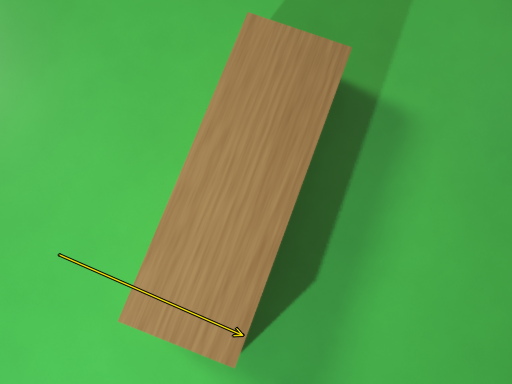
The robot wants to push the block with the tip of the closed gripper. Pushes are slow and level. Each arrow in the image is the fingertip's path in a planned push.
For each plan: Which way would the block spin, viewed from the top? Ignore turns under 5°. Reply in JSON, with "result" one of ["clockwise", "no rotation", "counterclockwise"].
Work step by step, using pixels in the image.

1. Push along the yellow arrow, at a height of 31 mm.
Center of mass: [243, 184]
Path: [59, 254] to [242, 335]
Looking along the push, its line passes 73 mm right of the center of mass.
Pushing on the right turns it counterclockwise.
Answer: {"result": "counterclockwise"}
